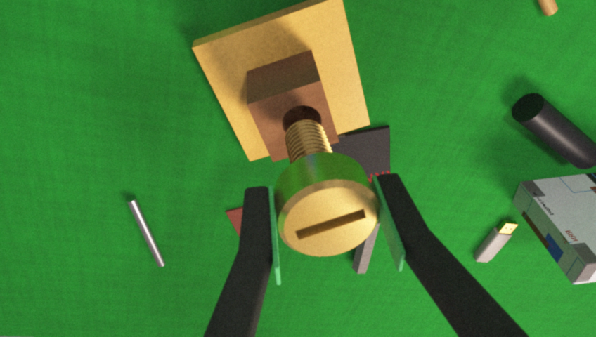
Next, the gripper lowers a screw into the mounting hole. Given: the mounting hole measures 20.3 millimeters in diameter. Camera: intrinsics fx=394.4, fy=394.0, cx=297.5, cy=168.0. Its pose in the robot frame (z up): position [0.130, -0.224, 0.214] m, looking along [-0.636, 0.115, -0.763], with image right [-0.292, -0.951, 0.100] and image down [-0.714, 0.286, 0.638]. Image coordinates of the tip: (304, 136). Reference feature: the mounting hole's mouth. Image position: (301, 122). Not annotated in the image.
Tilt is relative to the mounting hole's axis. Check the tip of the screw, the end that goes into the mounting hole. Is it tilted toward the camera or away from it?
Away from it

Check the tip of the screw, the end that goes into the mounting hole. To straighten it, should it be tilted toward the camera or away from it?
Toward the camera

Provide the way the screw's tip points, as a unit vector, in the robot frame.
[-0.05, 0.06, -1.00]

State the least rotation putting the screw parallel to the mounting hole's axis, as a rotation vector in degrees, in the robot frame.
[-3, -3, 0]

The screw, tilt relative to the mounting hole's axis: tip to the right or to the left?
Left

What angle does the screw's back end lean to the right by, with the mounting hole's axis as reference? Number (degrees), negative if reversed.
3

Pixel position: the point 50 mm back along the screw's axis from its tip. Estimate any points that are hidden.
(324, 204)

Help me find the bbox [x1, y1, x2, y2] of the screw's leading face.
[286, 120, 322, 152]

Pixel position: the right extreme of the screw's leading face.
(322, 132)

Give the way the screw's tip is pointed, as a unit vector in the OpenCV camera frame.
[-0.14, -0.59, 0.80]

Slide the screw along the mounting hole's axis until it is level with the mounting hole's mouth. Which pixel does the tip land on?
(301, 122)
